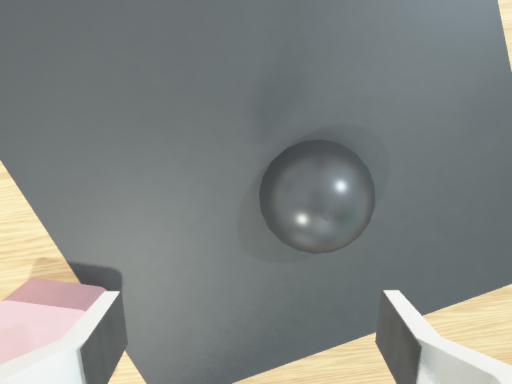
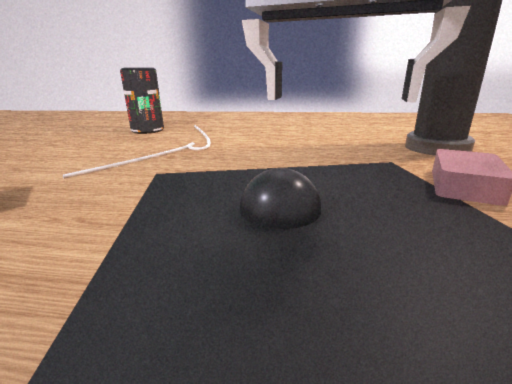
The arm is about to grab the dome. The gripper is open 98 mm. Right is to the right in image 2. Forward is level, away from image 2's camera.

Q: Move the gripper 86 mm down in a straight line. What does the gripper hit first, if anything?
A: The dome
